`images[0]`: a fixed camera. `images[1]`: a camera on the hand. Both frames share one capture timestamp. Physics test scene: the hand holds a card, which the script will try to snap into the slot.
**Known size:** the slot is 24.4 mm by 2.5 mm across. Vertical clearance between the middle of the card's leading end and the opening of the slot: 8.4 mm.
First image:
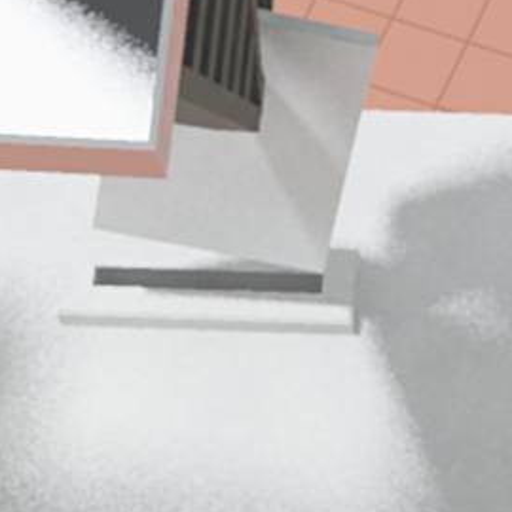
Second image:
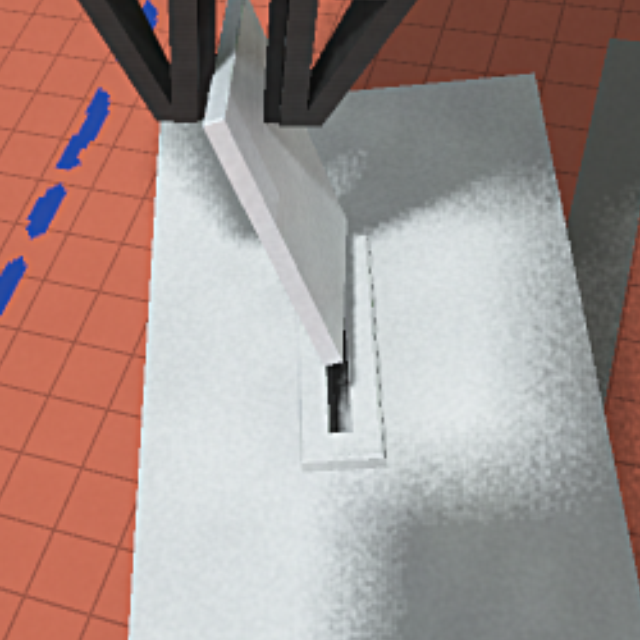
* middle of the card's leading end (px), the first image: (209, 245)
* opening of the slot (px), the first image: (208, 279)
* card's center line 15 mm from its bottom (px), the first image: (229, 141)
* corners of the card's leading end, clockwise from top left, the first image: (94, 216), (324, 260), (322, 274), (91, 230)
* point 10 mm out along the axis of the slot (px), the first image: (195, 230)
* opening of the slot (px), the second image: (335, 340)
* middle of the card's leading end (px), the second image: (336, 289)
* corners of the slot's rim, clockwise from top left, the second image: (321, 258), (341, 256), (351, 430), (329, 432)
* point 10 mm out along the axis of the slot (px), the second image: (329, 290)
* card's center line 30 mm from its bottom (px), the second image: (233, 69)
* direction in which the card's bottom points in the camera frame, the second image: [0.38, 0.71, 0.59]
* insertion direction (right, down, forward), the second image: [0.13, 0.58, 0.80]
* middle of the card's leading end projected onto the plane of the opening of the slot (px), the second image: (341, 330)
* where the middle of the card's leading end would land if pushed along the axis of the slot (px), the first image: (219, 285)
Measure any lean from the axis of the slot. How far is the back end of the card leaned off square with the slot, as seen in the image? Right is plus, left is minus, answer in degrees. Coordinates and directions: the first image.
17°
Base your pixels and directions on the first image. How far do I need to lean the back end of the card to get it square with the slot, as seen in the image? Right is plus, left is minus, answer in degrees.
-17°
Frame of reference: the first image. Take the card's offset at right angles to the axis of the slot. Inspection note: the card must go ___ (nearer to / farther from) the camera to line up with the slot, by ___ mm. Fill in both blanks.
Farther from, 1 mm
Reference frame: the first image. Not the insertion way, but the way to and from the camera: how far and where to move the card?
1 mm farther from the camera
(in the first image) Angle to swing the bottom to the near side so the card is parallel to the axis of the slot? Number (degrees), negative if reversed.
-10
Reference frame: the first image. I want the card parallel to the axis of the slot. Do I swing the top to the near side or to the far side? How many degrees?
near side, 10 deg
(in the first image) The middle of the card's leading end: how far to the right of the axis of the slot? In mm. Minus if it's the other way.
1
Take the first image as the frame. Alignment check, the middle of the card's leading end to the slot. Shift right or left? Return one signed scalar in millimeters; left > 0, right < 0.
1
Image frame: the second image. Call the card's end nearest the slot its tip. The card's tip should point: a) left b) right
a
